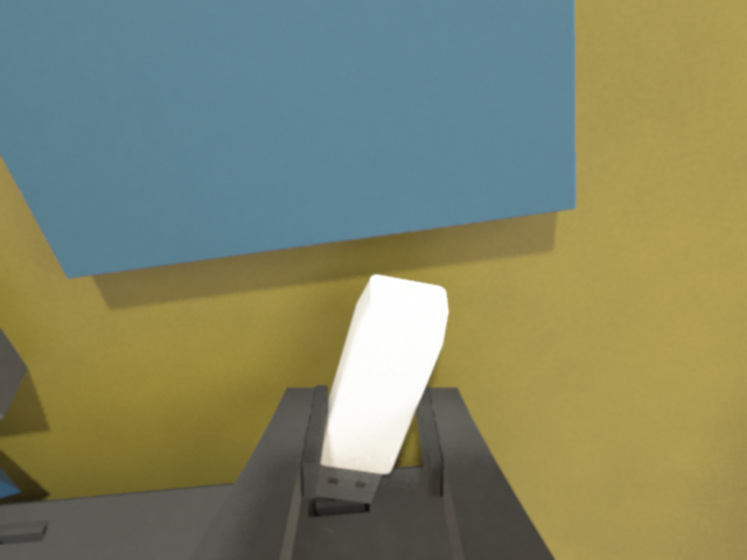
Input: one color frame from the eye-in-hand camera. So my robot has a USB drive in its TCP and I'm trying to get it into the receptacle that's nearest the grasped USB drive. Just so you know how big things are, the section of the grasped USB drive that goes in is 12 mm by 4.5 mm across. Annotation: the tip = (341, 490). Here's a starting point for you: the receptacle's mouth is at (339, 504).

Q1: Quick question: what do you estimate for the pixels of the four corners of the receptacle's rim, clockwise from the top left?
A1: (309, 496), (370, 490), (370, 512), (307, 517)
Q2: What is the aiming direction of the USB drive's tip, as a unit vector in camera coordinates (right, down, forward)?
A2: [-0.23, 0.76, 0.61]
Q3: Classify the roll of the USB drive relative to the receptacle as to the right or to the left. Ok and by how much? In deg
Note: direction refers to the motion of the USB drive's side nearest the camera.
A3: 0°
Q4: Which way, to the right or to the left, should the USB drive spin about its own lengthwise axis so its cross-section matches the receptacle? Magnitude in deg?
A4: 0°
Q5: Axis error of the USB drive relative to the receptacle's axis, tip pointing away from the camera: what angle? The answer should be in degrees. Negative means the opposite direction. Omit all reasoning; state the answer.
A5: 6
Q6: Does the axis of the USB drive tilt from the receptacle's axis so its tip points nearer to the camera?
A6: No
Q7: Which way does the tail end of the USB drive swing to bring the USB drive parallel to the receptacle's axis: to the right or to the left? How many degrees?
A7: 21° left
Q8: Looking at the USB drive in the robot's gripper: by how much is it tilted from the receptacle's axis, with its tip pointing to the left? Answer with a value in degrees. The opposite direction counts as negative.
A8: 21
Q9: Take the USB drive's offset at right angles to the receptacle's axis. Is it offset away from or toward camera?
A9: Away
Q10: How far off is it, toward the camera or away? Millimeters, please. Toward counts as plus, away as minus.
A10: -1 mm
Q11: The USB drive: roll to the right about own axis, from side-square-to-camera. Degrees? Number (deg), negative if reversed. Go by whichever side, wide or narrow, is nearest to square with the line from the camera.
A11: 14
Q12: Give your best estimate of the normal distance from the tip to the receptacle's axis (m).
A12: 0.002
